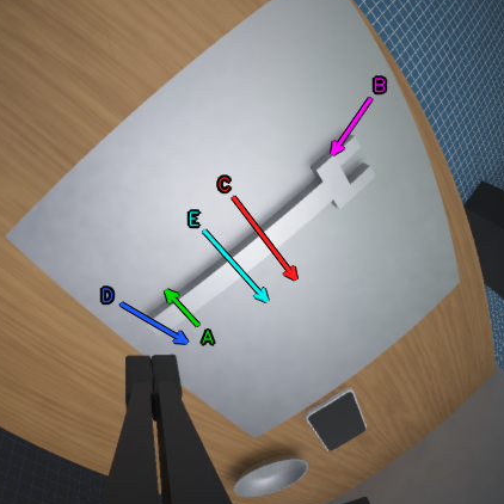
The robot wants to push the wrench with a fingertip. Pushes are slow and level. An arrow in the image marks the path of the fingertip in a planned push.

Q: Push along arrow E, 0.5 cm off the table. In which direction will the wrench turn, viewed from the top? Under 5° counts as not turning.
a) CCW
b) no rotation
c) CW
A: a
